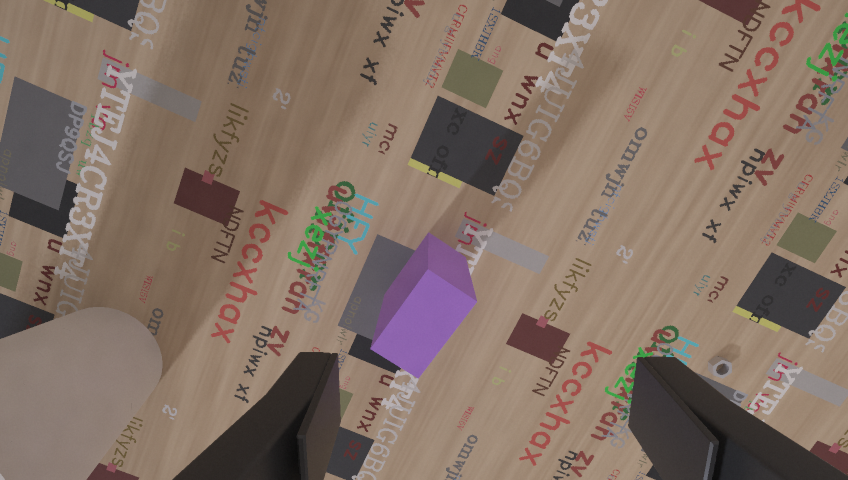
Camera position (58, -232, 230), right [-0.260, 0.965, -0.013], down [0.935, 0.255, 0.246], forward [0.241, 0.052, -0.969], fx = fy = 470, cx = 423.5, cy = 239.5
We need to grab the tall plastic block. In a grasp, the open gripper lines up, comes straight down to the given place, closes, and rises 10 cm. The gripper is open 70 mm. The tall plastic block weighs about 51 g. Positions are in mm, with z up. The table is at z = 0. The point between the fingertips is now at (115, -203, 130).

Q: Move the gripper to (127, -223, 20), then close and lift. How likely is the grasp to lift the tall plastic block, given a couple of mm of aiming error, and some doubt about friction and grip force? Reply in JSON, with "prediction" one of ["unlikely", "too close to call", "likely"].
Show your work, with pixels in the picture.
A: Open fingertips: (336, 271) and (484, 272)
Their height above the table: 20 mm
Way in: clear.
The fingers overlap it by 41 mm from their tips.
Width at the pads: 30 mm
Once gripped, the pads press on it head-on.
Weight: about 51 g
Center of mass: (423, 297), 10 mm horizontally from the middle of where it's gripped
The pads can hold that.
Answer: {"prediction": "likely"}

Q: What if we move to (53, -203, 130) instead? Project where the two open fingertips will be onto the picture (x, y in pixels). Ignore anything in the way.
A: (403, 134) and (740, 136)

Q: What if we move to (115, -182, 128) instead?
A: (423, 404) and (709, 408)

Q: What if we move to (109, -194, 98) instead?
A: (391, 321) and (621, 324)

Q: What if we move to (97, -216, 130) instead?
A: (299, 308) and (604, 312)

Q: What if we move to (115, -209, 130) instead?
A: (316, 381) and (608, 385)

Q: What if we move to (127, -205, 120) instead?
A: (329, 406) and (593, 410)

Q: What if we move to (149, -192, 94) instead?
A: (368, 424) and (578, 427)

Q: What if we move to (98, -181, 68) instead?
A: (440, 267) and (634, 270)
